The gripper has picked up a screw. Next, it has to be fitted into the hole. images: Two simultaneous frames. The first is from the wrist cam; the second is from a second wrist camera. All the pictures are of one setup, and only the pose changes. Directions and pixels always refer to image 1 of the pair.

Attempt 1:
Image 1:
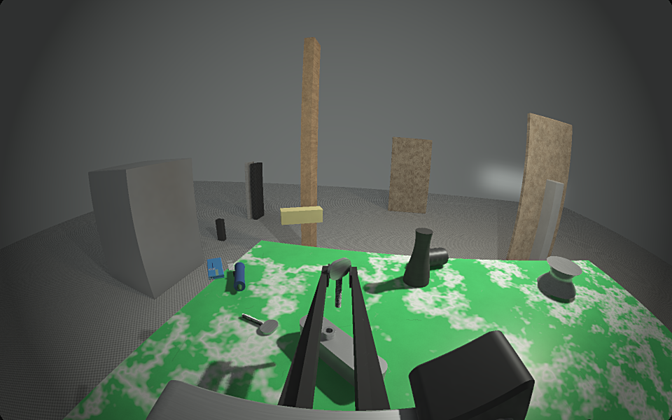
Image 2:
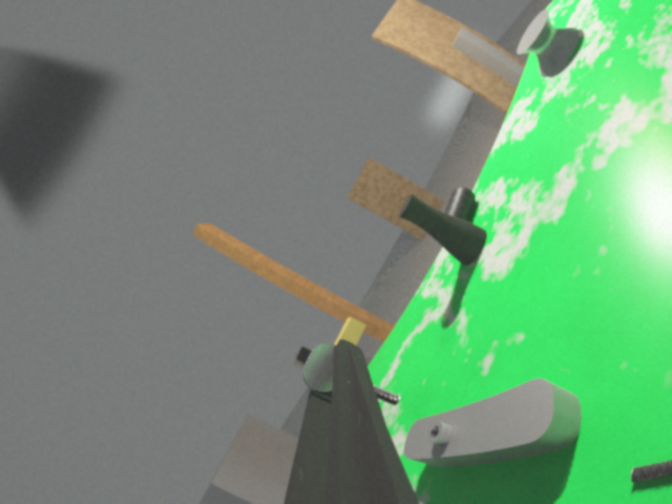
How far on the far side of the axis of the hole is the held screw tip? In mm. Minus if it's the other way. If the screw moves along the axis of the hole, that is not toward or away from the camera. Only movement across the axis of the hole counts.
3.1
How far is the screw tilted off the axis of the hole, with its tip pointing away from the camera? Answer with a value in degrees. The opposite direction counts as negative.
0
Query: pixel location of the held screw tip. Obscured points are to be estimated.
(337, 306)
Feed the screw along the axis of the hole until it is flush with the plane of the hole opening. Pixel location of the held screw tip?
(337, 328)

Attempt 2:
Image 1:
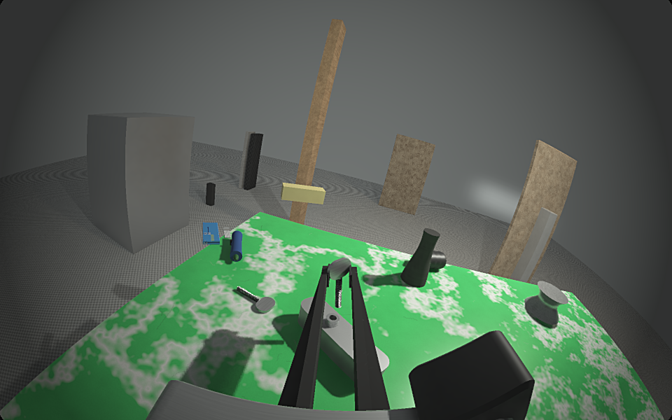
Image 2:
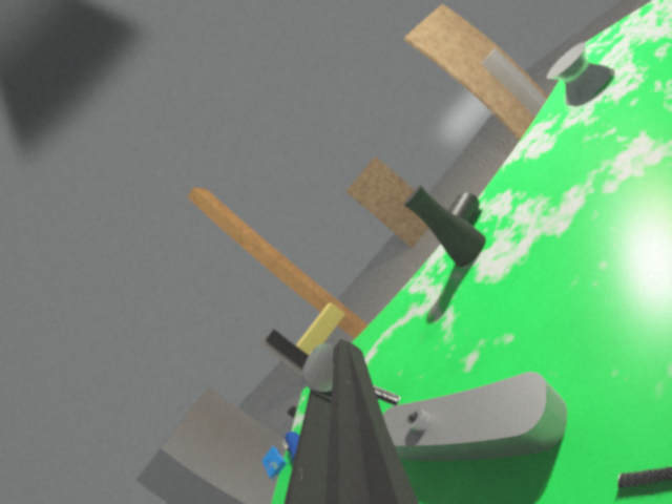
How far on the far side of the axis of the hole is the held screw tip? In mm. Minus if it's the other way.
3.5
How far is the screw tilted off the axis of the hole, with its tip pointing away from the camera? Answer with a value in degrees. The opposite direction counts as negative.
-1
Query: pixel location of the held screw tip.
(338, 306)
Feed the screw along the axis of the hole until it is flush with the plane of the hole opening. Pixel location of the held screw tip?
(335, 315)

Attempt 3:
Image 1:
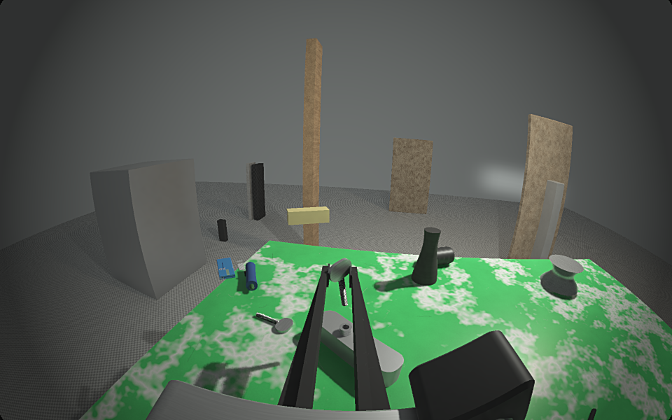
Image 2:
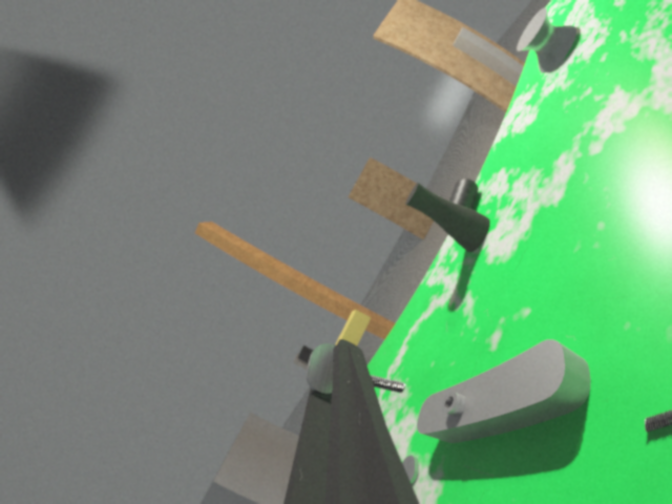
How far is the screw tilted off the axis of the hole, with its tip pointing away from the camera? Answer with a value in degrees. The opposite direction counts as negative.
7
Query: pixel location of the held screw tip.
(344, 304)
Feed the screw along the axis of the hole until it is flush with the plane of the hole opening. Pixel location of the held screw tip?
(343, 326)

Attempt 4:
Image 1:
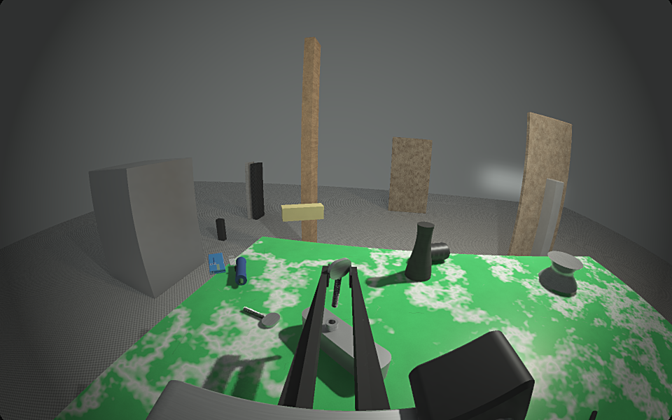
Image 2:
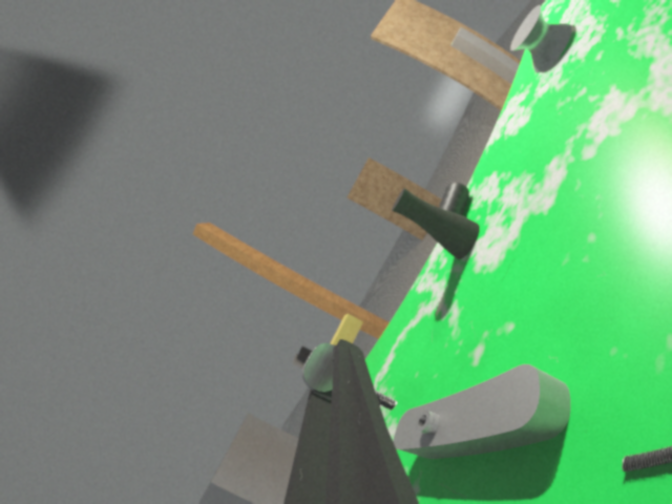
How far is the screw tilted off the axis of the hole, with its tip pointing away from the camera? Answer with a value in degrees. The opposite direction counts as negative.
0
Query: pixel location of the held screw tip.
(334, 306)
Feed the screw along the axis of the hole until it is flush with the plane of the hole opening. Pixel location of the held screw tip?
(334, 321)
